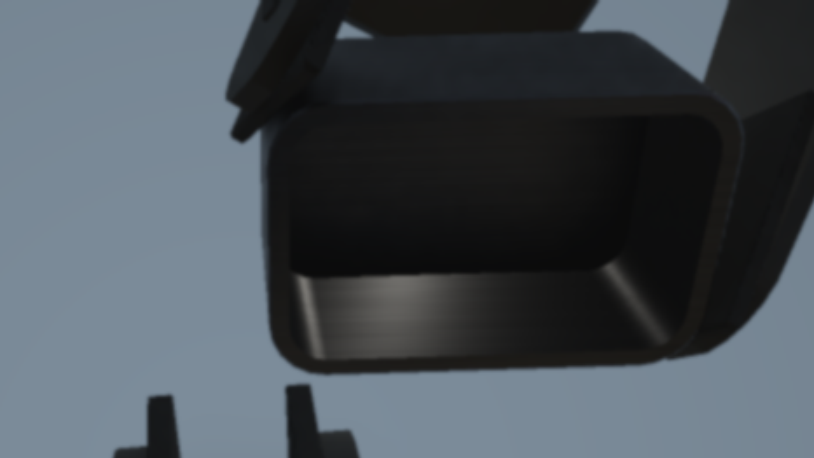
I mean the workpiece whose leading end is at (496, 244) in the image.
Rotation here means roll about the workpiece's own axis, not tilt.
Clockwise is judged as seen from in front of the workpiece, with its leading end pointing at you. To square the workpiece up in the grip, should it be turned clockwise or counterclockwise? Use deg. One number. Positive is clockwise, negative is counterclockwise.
32
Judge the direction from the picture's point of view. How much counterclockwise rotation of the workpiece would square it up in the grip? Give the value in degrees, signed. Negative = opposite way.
-32
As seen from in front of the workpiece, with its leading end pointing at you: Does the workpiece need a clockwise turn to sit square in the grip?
yes
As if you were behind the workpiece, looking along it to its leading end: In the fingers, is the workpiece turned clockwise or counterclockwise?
clockwise
